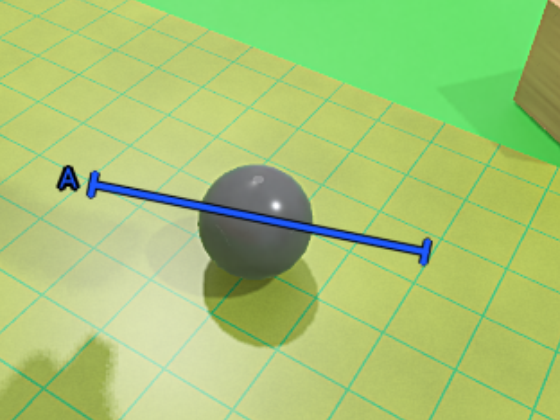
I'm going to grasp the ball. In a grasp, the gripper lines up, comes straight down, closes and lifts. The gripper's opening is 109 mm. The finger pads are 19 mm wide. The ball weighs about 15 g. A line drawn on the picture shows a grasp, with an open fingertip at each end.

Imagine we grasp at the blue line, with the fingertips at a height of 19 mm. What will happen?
It's held firmly, and lifts cleanly.
